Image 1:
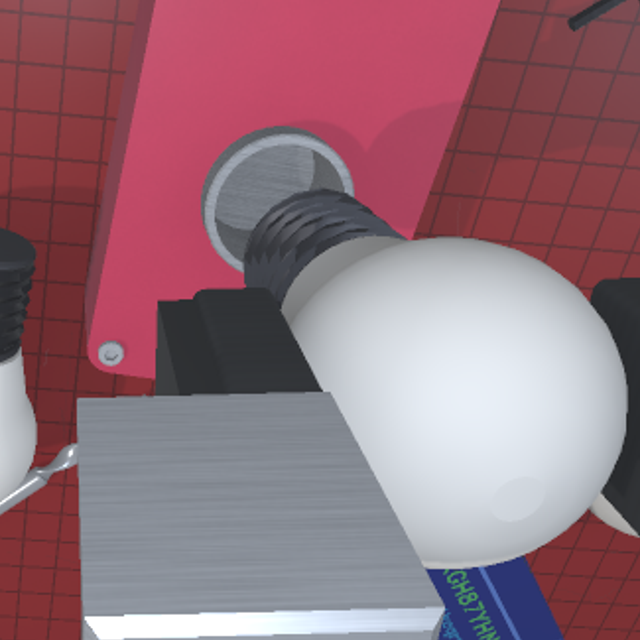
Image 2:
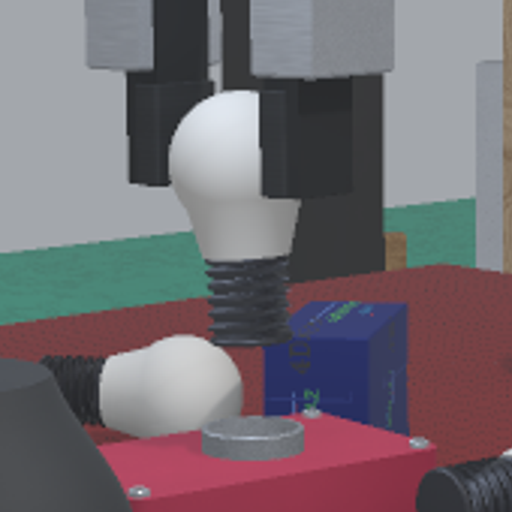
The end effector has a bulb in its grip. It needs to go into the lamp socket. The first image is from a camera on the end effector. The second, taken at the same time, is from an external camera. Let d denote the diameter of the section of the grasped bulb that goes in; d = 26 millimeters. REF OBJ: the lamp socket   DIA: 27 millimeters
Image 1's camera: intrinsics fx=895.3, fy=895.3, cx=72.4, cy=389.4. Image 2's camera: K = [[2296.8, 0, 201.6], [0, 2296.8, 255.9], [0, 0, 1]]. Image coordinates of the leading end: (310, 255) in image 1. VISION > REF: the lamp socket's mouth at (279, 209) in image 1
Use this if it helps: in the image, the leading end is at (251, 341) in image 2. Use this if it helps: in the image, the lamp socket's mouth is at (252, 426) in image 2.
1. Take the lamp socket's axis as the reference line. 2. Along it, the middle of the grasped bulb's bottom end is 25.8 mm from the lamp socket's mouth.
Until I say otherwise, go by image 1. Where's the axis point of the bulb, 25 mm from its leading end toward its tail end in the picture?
(358, 312)

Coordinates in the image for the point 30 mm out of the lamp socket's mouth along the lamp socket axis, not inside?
(315, 263)

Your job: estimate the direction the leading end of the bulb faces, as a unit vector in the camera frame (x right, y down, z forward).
[-0.07, -0.49, 0.87]

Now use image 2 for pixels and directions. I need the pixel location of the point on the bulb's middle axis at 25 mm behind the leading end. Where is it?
(246, 258)

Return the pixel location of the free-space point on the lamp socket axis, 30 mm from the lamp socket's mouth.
(251, 328)

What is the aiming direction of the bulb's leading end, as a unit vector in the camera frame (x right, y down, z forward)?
[0.06, 0.99, 0.10]

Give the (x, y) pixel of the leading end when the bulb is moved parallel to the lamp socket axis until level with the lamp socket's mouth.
(252, 426)

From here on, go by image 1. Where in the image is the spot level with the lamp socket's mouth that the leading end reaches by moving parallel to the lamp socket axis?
(279, 210)

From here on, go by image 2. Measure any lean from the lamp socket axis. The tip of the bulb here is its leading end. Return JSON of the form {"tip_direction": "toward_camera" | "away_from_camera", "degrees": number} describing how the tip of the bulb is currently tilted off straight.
{"tip_direction": "toward_camera", "degrees": 2}

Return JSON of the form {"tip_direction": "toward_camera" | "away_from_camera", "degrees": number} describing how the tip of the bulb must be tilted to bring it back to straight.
{"tip_direction": "away_from_camera", "degrees": 2}

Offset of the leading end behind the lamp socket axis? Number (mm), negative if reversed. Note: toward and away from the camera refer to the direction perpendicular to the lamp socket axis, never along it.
0.1
